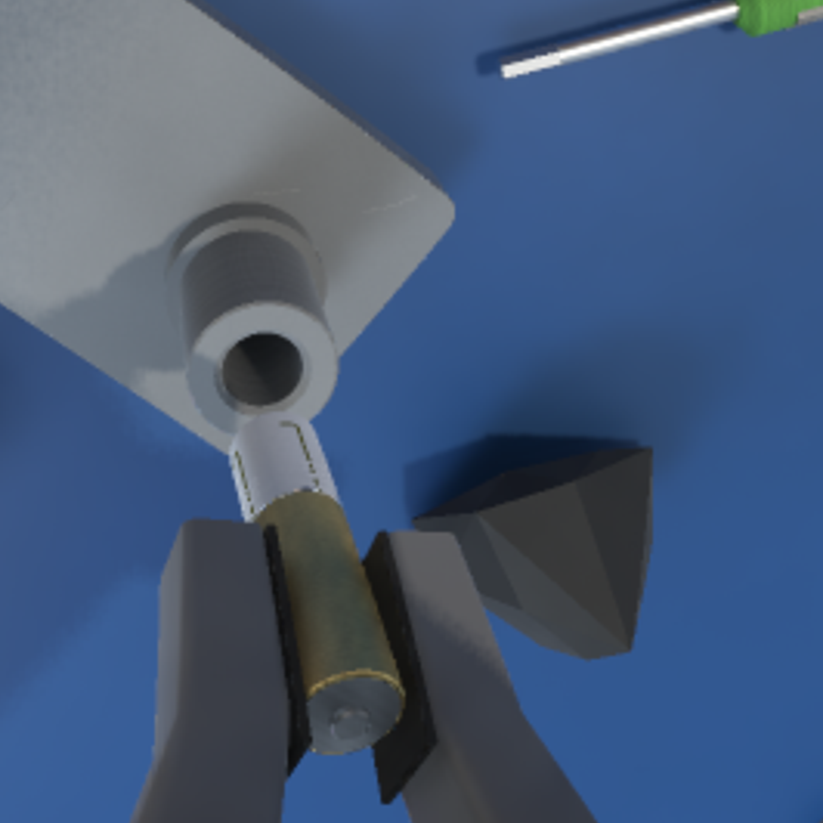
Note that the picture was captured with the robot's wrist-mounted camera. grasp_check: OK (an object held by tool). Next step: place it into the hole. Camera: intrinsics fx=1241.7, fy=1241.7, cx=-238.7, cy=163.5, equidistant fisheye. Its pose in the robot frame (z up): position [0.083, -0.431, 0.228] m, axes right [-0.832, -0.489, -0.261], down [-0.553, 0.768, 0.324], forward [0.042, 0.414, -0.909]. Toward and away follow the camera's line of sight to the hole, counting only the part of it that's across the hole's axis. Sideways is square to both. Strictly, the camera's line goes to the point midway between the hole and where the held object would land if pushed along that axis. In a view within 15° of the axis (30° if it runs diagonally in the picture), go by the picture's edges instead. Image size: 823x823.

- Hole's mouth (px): (263, 373)
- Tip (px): (273, 448)
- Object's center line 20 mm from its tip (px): (304, 553)
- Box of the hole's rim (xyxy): [222, 336, 304, 410]
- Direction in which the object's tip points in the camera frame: [0.19, -0.34, 0.92]
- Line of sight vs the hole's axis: 29°
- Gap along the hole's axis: 23 mm
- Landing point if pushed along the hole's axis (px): (255, 356)
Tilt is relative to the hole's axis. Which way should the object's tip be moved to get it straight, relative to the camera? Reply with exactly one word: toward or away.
away
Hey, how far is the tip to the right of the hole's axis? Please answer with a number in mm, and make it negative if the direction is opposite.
-1
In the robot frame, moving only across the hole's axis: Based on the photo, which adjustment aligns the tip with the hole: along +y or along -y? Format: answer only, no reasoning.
+y
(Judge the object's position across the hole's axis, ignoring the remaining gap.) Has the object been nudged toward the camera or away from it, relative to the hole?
Toward it
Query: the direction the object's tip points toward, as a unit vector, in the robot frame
[0.07, 0.03, -1.00]
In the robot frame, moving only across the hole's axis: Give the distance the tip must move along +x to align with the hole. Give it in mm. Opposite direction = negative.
-3
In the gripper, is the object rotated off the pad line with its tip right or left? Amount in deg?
2° right
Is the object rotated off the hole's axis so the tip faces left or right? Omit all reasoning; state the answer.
Left
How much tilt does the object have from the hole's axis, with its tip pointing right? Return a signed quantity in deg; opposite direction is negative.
-4
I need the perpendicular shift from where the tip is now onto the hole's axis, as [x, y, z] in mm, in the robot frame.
[-2.5, 1.4, 0.0]
